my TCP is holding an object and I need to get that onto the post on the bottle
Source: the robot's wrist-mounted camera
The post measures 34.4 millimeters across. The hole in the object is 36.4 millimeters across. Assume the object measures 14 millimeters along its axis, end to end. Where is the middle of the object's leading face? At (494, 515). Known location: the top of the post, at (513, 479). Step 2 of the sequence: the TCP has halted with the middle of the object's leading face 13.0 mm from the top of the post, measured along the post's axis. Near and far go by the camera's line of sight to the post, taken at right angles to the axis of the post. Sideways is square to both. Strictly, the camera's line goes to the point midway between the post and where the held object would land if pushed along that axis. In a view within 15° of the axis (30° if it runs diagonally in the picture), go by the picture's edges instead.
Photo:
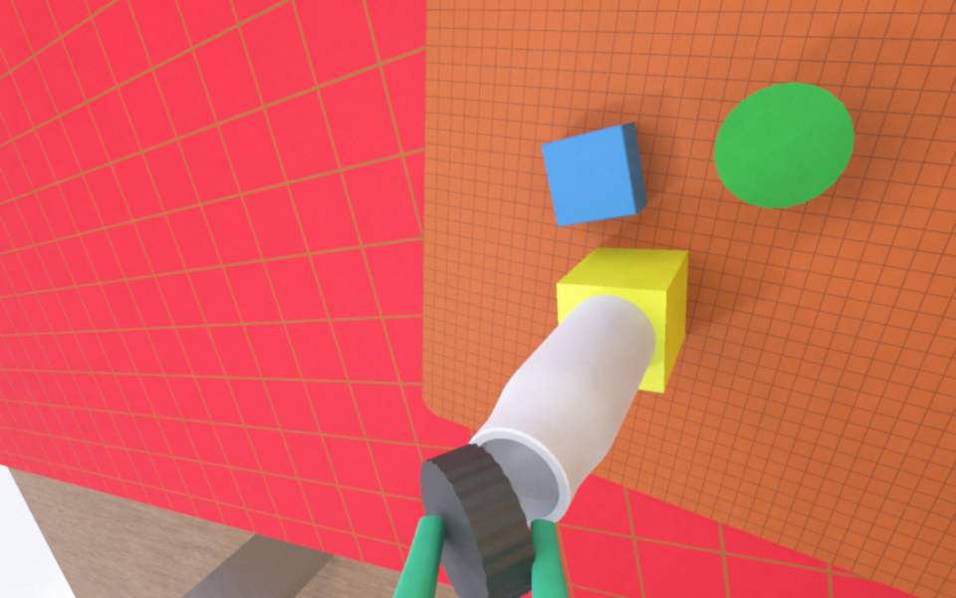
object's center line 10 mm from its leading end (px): (462, 530)
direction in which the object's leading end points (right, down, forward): [0.88, -0.22, 0.43]
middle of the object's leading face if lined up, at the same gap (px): (494, 508)
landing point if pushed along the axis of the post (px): (513, 486)
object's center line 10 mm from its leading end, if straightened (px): (478, 541)

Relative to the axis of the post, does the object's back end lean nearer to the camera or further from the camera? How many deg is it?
further, 18 degrees

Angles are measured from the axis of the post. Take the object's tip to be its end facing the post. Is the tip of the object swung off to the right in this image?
Yes.

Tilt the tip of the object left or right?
Left

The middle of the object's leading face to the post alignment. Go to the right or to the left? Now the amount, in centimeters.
left, 0.11 cm

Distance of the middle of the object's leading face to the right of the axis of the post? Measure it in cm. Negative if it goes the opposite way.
0.11

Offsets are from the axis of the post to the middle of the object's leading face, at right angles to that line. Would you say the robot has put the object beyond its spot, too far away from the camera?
Yes

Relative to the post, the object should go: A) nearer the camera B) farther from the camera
A
